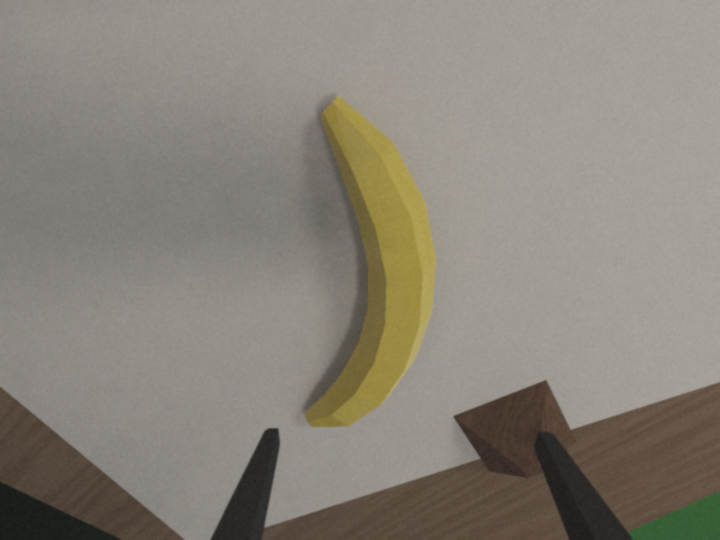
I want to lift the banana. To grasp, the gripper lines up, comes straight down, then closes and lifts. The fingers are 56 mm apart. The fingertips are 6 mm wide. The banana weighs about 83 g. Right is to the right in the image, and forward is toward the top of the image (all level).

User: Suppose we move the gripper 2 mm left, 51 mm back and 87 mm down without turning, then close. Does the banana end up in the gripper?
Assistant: No

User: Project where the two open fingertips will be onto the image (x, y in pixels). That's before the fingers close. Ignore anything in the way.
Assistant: (319, 359) and (441, 360)
